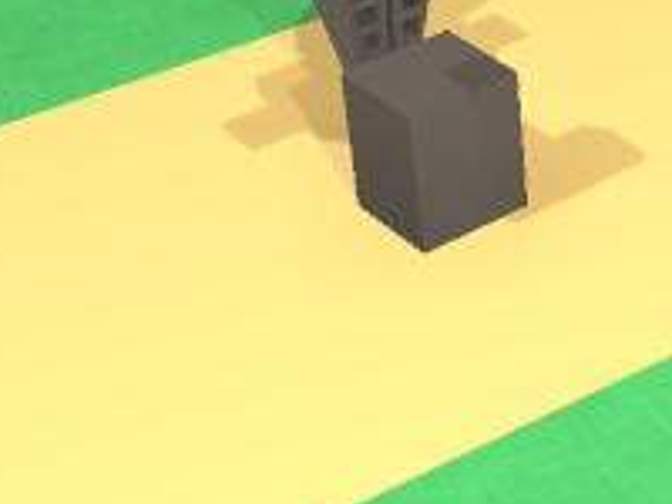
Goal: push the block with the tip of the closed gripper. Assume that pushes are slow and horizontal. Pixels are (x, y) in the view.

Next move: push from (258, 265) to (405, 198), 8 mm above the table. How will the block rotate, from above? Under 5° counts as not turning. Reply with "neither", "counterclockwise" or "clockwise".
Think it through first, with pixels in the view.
In the view, it goes mostly right.
The center of mass is at (436, 140). Projected to the push's height, it's at (440, 184).
The push's line passes through the center of mass.
Pushing right, through the center of mass, slides it with almost no turn.
Answer: neither
